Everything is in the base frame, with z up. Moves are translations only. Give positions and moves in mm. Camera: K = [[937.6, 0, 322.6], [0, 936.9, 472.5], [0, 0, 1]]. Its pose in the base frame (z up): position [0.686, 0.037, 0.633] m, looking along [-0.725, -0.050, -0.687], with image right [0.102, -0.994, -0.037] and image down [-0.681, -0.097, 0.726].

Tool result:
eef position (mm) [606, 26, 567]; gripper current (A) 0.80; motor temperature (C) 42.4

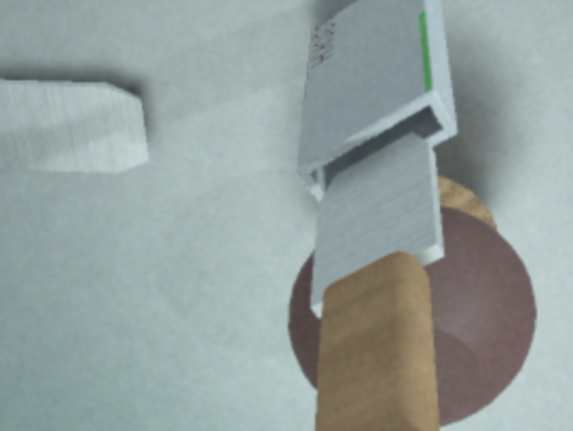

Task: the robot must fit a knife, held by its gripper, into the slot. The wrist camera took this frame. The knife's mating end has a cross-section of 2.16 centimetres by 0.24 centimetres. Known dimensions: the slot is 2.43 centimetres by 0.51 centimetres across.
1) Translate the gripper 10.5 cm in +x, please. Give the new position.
[711, 26, 567]

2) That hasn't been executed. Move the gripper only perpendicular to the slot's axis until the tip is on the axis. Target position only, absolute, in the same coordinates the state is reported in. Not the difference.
[606, 26, 567]
